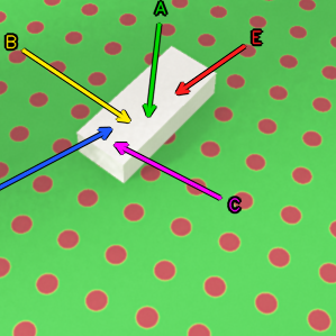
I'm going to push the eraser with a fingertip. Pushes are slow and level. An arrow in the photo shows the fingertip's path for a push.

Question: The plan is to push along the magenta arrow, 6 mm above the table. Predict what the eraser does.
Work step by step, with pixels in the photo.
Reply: The push goes from (219, 197) to (116, 144).
In the photo, it goes mostly left.
The center of mass is at (148, 111).
The push's line passes below the center of mass.
Pushing left, below the center of mass, turns it clockwise.
Answer: It slides, and turns clockwise by about 35° (seen from above).
